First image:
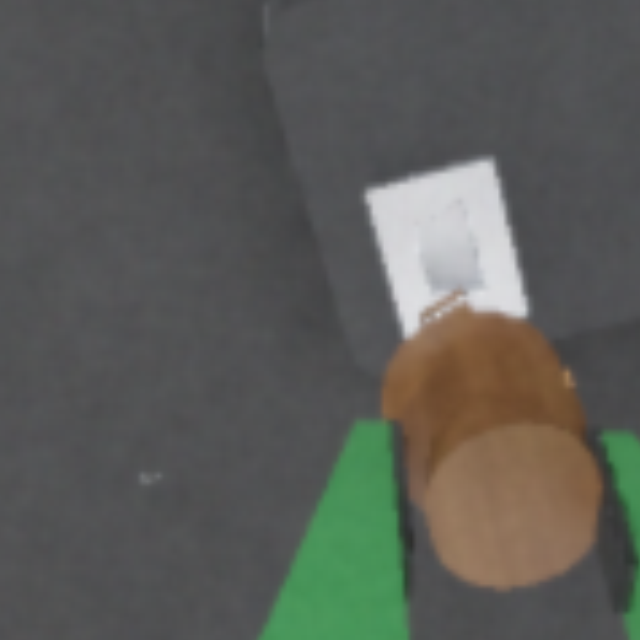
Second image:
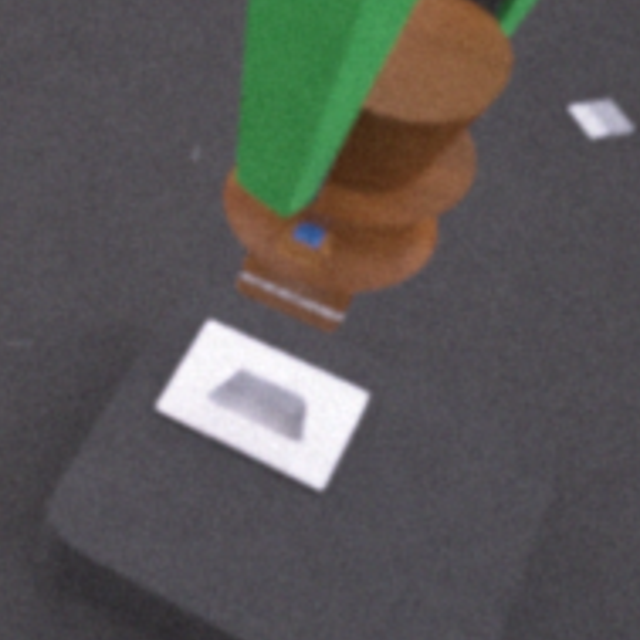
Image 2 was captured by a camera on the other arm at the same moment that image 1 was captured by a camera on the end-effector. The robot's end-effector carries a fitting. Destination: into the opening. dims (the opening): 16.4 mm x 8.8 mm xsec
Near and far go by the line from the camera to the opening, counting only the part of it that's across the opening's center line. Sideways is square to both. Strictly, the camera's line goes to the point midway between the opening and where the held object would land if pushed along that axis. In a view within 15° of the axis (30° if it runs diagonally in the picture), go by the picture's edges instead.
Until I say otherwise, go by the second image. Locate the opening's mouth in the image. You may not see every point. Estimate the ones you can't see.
(262,400)

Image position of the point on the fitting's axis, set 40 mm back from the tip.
(378,94)

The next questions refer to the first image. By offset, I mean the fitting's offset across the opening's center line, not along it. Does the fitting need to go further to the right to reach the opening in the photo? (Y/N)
Y

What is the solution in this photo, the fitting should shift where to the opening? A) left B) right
B

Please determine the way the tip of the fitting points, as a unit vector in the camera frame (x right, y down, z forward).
[-0.16, -0.48, 0.86]

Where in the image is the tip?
(450,336)

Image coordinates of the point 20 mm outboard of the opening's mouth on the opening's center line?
(463,308)

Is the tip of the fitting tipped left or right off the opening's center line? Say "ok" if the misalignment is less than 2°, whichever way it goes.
Left

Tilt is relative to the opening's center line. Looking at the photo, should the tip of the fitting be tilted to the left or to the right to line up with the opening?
To the right.

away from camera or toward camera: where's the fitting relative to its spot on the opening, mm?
away from camera, 3 mm

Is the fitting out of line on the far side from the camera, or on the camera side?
On the far side from the camera, 3 mm.

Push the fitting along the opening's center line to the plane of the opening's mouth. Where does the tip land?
(434,273)

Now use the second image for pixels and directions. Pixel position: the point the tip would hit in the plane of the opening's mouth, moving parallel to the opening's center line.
(255,380)

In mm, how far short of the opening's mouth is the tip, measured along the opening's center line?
23 mm

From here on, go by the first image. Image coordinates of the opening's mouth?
(449,255)

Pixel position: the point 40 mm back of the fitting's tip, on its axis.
(503,476)

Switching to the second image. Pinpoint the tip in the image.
(293,294)

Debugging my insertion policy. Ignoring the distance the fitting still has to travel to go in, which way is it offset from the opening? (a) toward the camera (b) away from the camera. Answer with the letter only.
b
